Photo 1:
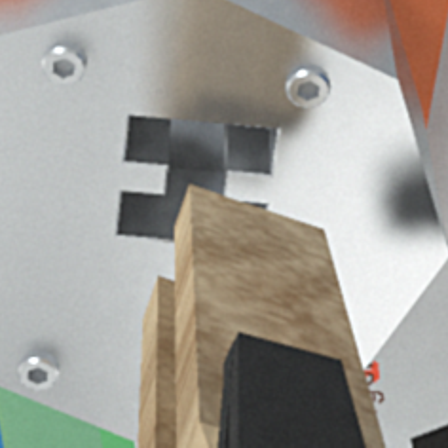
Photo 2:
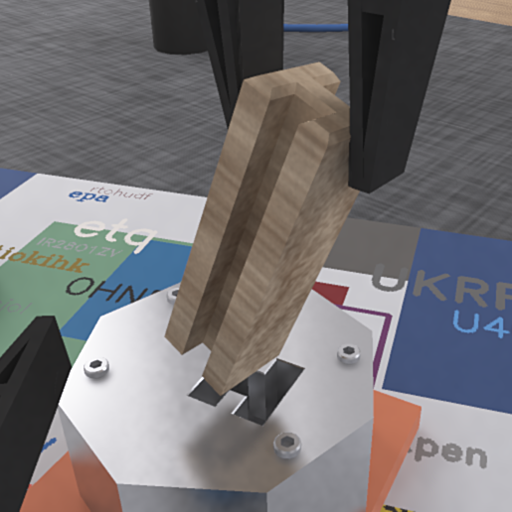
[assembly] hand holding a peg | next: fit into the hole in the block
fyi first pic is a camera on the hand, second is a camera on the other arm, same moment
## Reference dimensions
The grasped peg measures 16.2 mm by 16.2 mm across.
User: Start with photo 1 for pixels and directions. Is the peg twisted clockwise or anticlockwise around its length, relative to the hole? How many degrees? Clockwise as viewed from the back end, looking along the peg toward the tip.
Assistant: 13° clockwise
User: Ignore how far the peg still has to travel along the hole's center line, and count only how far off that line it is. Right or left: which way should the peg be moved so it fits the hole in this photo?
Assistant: left
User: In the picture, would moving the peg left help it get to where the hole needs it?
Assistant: Yes
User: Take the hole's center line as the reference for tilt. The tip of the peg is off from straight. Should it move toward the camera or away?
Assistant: toward
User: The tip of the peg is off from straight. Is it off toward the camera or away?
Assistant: away
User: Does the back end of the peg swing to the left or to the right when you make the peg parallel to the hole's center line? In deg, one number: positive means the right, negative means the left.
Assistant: -2
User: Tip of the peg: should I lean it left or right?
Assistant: Right.
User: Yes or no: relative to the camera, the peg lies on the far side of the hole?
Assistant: Yes
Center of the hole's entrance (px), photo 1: (196, 184)
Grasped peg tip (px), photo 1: (233, 270)
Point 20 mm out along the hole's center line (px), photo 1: (192, 303)
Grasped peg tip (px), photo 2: (221, 349)
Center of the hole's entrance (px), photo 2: (247, 381)
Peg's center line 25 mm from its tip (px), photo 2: (256, 262)
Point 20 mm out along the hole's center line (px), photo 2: (243, 305)
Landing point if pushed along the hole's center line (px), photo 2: (224, 392)
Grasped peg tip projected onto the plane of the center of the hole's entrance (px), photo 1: (233, 204)
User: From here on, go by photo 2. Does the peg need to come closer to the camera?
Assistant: No.
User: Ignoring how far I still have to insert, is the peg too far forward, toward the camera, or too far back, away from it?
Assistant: It's too far forward.
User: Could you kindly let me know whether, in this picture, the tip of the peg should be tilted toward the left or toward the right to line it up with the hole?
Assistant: The tip should be tilted toward the right.
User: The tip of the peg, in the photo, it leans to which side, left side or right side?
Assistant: left
